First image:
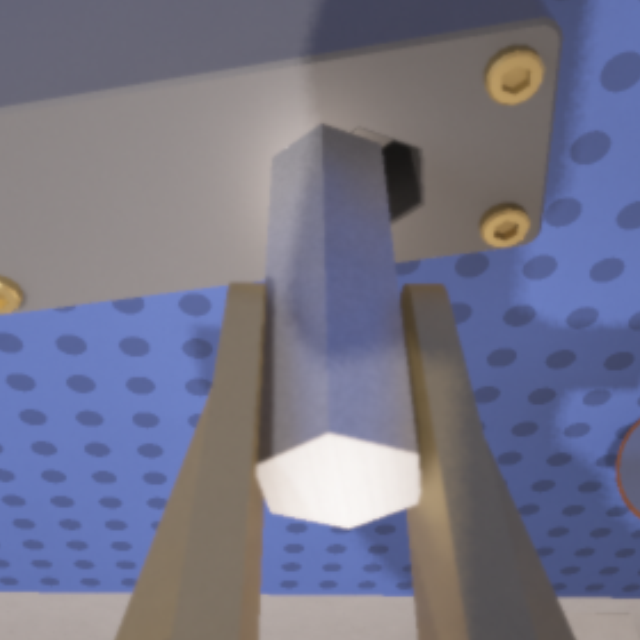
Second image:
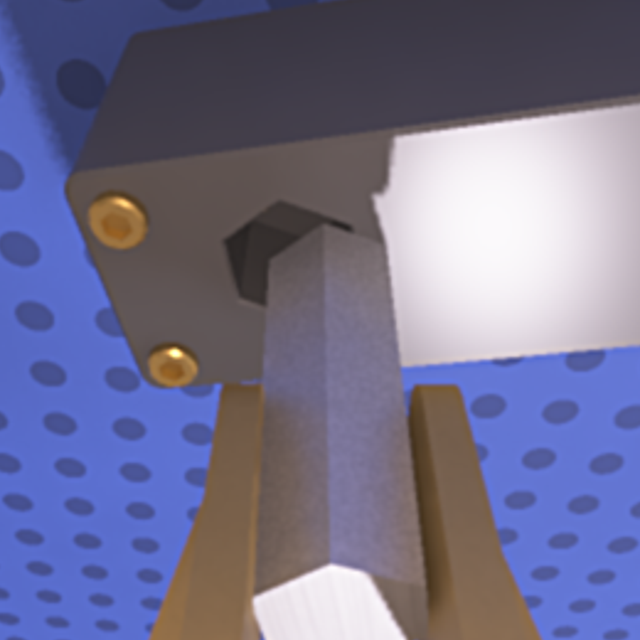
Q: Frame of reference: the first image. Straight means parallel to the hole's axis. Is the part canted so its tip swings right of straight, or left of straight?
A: Right
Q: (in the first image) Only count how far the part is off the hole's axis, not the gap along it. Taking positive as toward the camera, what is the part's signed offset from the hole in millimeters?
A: +2.4 mm
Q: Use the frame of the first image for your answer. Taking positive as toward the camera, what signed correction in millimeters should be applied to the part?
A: -2.4 mm
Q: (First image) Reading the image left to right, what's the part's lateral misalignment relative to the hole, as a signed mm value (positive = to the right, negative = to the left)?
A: -4.4 mm
